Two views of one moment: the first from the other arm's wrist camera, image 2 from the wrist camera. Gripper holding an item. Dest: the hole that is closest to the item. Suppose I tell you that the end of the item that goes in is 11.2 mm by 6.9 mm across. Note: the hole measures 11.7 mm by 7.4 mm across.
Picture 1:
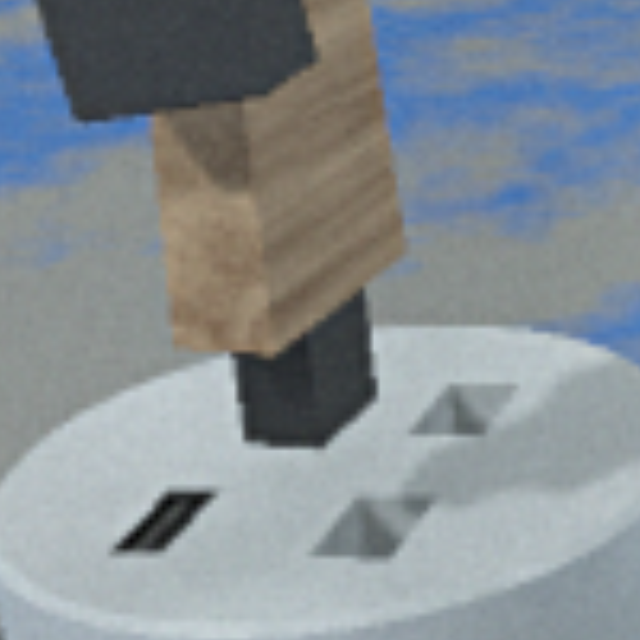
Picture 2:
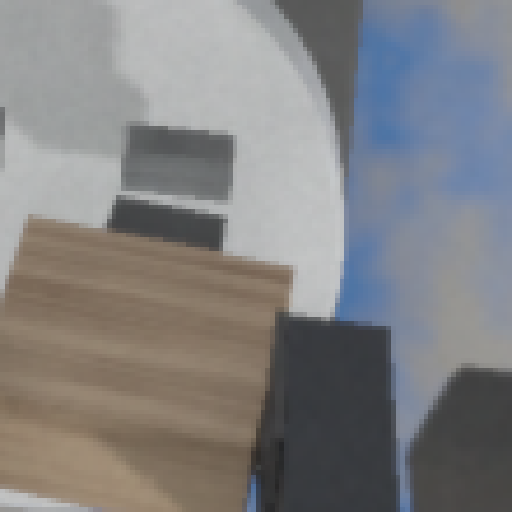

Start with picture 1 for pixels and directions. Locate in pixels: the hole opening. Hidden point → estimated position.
[374, 526]
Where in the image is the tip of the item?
[313, 423]
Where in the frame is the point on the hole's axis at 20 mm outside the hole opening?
[339, 308]
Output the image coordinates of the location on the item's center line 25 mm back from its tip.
[275, 133]
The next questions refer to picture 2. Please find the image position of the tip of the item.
[167, 237]
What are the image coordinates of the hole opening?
[177, 162]
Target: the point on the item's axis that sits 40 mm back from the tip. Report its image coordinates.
[109, 442]
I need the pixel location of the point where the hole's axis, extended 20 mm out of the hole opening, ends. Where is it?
[163, 243]
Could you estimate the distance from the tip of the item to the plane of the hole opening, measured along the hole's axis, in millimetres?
9.5 mm
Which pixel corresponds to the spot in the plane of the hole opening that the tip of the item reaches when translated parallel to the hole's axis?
[174, 199]
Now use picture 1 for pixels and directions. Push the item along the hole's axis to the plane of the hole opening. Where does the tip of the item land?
[330, 524]
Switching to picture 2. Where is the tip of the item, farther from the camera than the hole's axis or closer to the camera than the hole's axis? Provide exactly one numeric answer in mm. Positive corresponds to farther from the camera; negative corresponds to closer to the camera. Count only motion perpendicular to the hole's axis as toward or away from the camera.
4.0
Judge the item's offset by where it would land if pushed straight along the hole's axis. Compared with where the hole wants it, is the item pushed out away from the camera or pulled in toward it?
Pushed out
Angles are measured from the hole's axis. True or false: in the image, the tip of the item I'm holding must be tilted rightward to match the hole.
False
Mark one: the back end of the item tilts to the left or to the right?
left
